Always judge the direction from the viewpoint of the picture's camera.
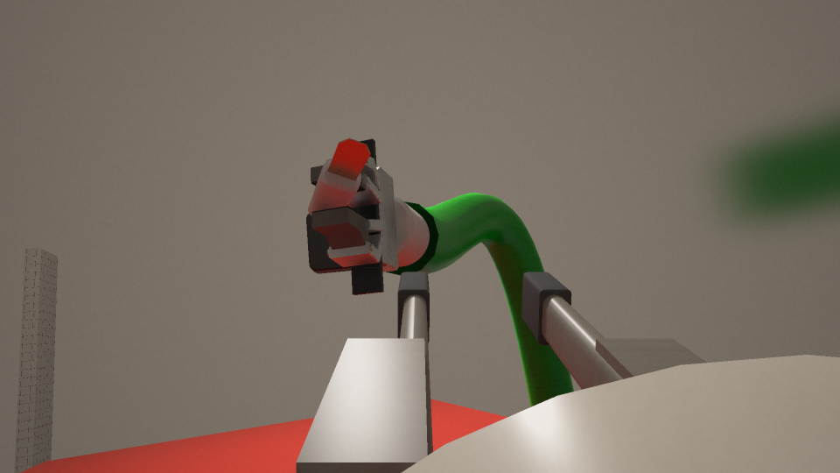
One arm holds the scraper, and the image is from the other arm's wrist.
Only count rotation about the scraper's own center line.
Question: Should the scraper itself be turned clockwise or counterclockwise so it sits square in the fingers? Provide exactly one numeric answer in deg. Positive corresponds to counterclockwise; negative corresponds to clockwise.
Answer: +18
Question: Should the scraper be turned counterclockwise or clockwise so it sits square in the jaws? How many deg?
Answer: counterclockwise, 18 degrees
